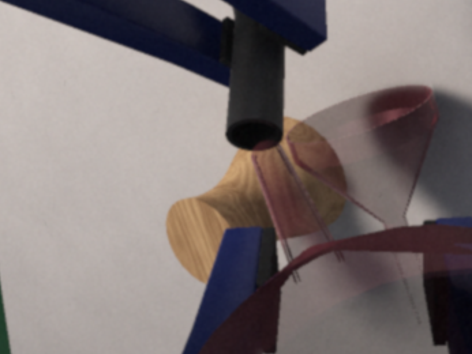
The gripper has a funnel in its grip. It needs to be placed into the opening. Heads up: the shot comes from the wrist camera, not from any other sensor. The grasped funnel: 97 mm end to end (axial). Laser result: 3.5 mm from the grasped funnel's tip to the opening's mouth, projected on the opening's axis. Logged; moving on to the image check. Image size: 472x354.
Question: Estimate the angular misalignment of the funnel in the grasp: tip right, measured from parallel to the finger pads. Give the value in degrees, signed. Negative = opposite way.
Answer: -16

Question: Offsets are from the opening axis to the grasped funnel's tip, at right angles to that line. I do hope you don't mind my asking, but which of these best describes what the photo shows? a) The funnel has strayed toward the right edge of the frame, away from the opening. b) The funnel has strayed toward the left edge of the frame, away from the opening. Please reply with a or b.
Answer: a

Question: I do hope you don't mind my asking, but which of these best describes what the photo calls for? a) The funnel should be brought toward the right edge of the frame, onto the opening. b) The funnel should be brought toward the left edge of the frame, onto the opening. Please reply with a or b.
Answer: b

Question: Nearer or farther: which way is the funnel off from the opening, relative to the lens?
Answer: Farther

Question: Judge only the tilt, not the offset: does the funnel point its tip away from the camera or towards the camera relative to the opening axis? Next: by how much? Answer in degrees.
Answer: Away, 31°

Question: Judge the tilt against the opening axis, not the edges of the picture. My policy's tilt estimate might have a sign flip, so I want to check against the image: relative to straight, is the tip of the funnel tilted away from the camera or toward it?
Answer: The tip is tilted away from the camera.

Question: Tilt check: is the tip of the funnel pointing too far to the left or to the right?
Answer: left

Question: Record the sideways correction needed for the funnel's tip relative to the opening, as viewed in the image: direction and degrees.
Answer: Right, 12°

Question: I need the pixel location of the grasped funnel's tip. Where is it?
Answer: [267, 155]

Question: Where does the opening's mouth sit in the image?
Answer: [254, 135]

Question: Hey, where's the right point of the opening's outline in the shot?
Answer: [277, 136]

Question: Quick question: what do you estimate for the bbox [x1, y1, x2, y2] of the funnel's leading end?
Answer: [251, 140, 283, 170]

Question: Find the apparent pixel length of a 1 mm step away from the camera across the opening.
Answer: 2.3

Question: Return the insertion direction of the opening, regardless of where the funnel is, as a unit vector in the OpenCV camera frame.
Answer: [-0.04, -0.75, 0.66]

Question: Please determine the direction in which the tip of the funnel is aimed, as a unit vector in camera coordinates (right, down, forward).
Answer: [-0.30, -0.29, 0.91]

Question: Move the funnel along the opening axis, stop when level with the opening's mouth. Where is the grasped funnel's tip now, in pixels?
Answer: [268, 143]
